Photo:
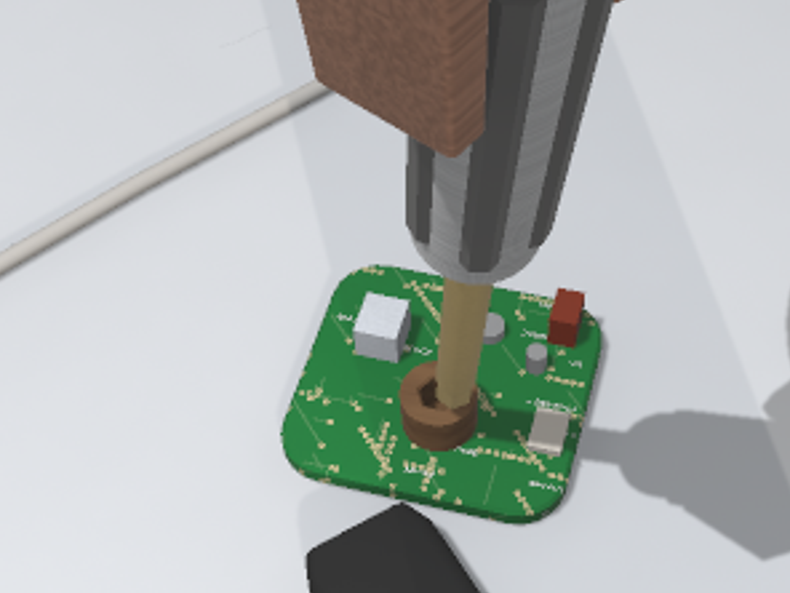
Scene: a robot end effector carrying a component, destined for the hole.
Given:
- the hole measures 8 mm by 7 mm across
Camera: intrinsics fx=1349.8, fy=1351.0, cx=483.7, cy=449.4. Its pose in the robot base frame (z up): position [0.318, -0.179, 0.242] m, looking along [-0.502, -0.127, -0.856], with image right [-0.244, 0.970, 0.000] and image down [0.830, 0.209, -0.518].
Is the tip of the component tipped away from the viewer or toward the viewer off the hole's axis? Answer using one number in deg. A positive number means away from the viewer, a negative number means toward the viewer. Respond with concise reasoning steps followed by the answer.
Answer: If it were straight, the component would be seen about 34° from end-on
It's seen about 17° from end-on
Its top leans 34 - 17 = 17° toward the viewer, so its tip points away from the viewer
Final answer: 17
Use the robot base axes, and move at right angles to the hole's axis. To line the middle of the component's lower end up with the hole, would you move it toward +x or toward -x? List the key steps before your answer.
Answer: Move to the right ≈ -3.1 mm, along [-0.29, 0.96, 0.00]
Move away from the viewer ≈ 4.9 mm, along [-0.96, -0.29, 0.00]
x: -3.1 × -0.29 + 4.9 × -0.96 = -3.8 mm
Final answer: -x
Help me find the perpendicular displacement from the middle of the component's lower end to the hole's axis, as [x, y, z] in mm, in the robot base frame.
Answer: [-3.8, -4.4, 0.0]
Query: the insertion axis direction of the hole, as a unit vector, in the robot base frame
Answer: [0.00, 0.00, -1.00]
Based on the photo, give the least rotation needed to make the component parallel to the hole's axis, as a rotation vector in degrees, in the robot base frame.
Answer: [8, -16, 0]
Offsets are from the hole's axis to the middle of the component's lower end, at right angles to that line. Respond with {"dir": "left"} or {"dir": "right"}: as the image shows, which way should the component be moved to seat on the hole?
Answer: {"dir": "left"}
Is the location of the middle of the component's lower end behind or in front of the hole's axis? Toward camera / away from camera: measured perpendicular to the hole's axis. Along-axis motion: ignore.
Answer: in front
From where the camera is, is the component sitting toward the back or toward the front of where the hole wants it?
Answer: front
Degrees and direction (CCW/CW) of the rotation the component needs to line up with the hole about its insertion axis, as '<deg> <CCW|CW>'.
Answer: 24 CCW
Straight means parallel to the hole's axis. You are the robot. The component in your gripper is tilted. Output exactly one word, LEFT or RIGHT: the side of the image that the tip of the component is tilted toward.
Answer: LEFT
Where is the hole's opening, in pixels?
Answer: (438, 392)
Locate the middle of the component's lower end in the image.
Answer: (454, 392)
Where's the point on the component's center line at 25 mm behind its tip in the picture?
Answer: (459, 351)
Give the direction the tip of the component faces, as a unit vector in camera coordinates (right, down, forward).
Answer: [-0.06, 0.24, 0.97]
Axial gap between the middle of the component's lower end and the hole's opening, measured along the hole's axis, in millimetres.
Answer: 7.4 mm
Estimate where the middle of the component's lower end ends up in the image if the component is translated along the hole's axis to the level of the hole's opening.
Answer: (454, 412)
